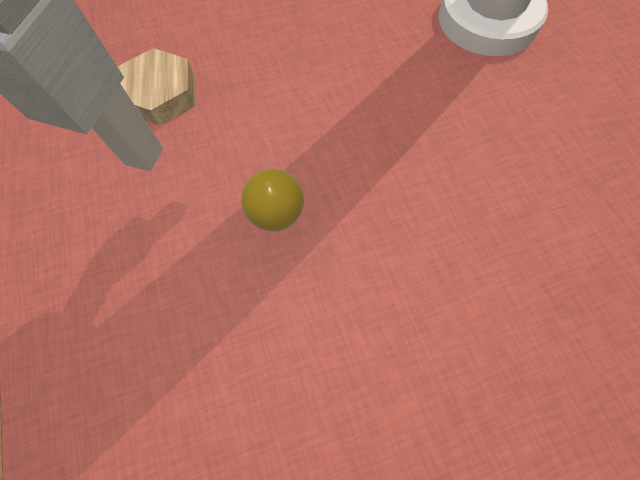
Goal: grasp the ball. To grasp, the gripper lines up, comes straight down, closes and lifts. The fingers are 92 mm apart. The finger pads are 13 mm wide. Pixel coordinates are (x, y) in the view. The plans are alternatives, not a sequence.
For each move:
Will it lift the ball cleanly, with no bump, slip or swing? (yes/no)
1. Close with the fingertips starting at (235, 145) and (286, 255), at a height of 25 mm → yes
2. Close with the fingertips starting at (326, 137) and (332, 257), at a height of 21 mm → no
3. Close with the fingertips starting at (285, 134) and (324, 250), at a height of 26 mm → no
